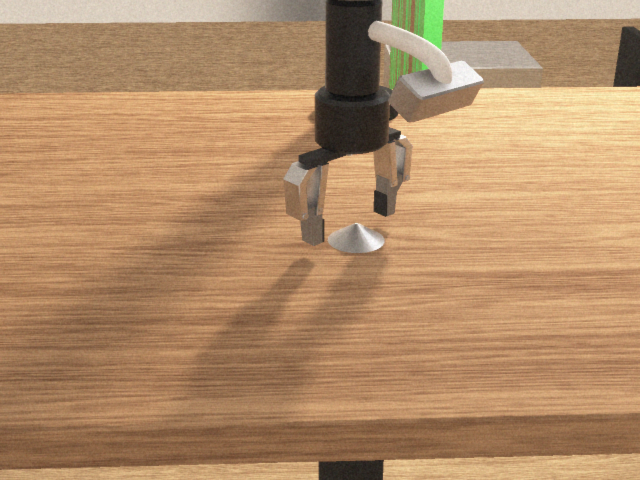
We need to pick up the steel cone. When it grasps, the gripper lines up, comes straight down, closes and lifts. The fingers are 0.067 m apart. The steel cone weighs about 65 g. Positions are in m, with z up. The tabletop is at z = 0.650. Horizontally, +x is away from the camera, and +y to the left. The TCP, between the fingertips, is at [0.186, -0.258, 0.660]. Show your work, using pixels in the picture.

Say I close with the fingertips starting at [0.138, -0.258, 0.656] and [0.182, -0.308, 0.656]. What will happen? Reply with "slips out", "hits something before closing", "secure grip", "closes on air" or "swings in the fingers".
Open fingertips: [351, 258] and [412, 232]
Their height above the table: 0.006 m
Way in: clear.
Between the pads: nothing. They close 0.006 m short of it.
Answer: closes on air
